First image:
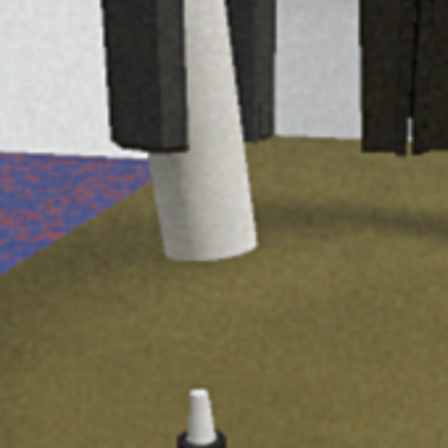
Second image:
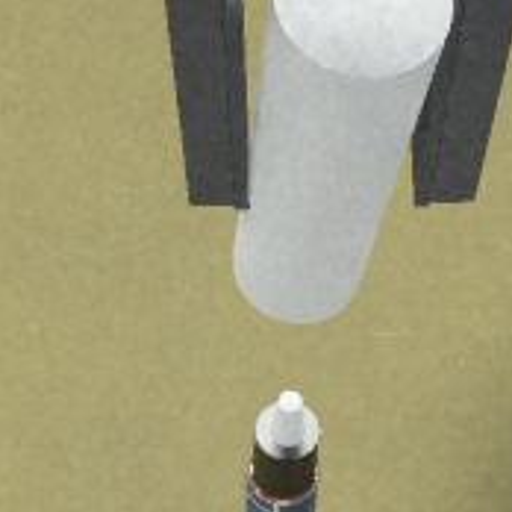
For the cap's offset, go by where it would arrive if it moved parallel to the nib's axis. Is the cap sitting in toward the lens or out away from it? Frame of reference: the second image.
out
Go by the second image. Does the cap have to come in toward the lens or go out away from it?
in
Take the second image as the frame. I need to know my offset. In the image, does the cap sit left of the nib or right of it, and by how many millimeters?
Left of it, 0.6 mm
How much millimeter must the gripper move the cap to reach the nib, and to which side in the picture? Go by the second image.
0.6 mm to the right
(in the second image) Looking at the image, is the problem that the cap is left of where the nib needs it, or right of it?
It's left of it.
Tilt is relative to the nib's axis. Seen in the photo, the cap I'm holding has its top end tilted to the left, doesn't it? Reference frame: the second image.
No
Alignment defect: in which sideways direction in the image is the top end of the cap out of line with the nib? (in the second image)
Right
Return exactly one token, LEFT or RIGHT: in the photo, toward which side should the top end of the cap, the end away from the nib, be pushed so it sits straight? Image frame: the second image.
LEFT
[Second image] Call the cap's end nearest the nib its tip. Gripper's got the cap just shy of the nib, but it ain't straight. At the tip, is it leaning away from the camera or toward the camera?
Away
